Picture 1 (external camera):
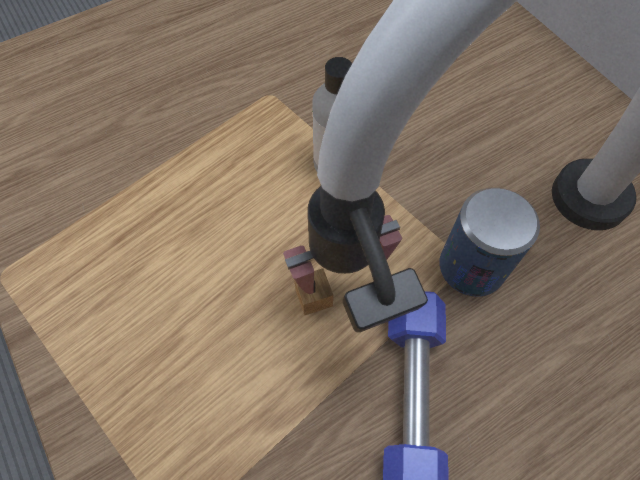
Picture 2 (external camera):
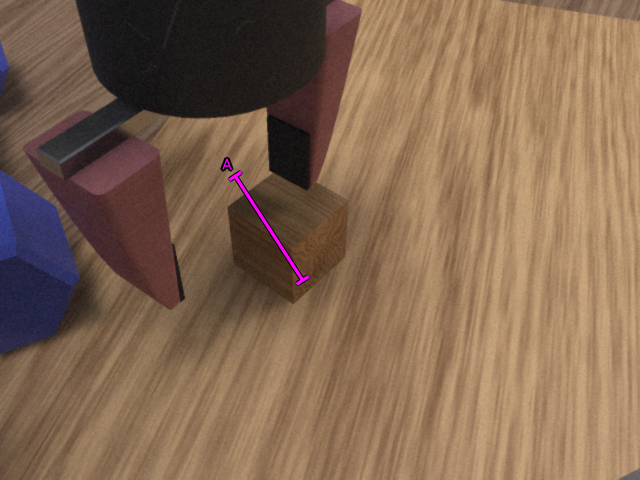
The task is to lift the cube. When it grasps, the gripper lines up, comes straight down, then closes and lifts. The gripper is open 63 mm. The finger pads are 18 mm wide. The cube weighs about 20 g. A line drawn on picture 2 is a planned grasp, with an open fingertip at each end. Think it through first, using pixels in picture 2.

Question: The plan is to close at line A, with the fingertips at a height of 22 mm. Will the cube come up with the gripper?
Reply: Open fingertips: (235, 176) and (302, 280)
Way in: clear.
The fingers overlap it by 11 mm from their tips.
Width at the pads: 37 mm
Once gripped, the pads press on it about 10° from head-on.
Weight: about 20 g
Center of mass: (289, 233), 8 mm horizontally from the middle of where it's gripped
The pads can hold that.
Answer: Yes.
